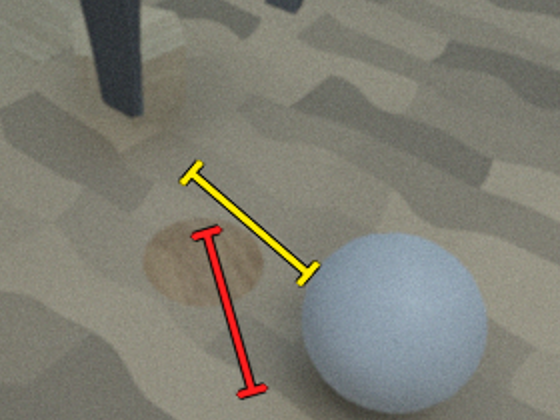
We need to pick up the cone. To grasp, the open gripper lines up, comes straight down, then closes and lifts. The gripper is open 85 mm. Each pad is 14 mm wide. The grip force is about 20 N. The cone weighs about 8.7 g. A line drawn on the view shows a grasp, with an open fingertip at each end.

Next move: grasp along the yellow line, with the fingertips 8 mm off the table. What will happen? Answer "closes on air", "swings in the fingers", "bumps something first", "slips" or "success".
closes on air
